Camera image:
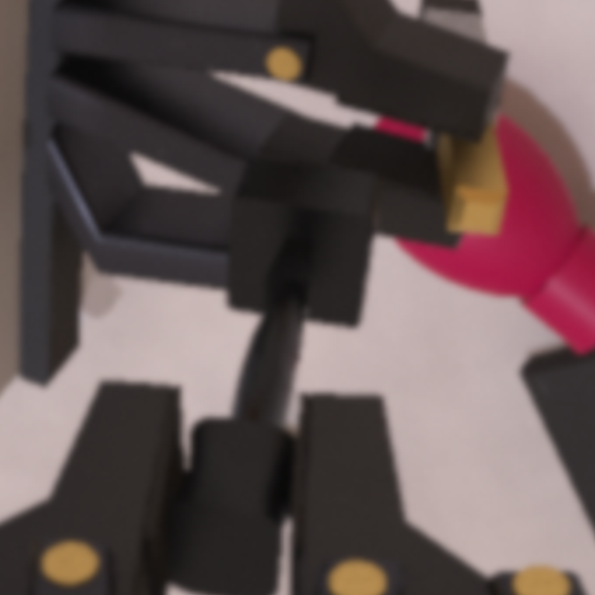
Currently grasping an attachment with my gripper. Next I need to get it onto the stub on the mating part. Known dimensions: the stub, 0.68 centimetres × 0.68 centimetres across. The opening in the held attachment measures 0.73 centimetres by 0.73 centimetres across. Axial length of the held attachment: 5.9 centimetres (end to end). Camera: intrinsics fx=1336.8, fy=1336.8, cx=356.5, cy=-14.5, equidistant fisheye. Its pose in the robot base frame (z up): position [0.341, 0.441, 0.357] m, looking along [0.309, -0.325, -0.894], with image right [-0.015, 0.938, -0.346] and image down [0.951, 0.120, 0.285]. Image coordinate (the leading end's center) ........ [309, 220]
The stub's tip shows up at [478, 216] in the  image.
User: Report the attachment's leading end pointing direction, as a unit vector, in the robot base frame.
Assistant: [-0.08, -0.24, -0.97]
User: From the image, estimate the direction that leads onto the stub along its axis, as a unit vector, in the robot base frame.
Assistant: [-0.09, -0.35, -0.93]
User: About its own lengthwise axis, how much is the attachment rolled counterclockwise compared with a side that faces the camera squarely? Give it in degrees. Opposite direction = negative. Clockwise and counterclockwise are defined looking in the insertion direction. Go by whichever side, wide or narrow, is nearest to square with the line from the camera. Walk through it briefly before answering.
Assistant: Across its leading end, its midline runs from [243, 211] to [375, 230]
Square to the camera, that would run from [244, 203] to [373, 237]
So it's rolled about 8° counterclockwise
Answer: +8
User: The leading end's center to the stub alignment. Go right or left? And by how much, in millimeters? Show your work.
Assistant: Leading end at [309, 220], stub at [478, 216]
Gap along the axis ≈ 1.2 mm
Pushed straight on, it lands at [309, 215]
Its miss has a component of 168.7 px left
Scale that way ≈ 7.73 px/mm
Offset = 168.7 / 7.73 = 21.8 mm
Answer: 21.8 mm right
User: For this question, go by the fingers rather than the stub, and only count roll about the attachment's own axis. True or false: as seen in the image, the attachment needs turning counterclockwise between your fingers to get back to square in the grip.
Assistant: True
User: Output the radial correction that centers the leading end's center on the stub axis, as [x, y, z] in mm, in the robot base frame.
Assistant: [0.0, 20.5, -7.8]
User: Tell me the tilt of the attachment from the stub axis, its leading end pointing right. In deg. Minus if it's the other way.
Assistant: +7
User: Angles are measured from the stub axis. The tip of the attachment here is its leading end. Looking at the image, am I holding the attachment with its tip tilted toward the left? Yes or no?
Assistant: No
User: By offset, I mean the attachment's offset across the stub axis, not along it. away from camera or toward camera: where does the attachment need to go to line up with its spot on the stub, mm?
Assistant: away from camera, 1.7 mm
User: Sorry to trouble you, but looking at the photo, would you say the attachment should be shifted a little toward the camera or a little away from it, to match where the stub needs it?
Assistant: away
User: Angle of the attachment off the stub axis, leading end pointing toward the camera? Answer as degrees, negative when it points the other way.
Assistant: -1
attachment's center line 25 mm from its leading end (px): [278, 339]
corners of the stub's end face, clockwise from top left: [465, 202], [496, 205], [490, 231], [460, 228]
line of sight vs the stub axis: 34°
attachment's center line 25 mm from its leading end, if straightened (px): [304, 341]
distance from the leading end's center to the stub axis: 21.9 mm
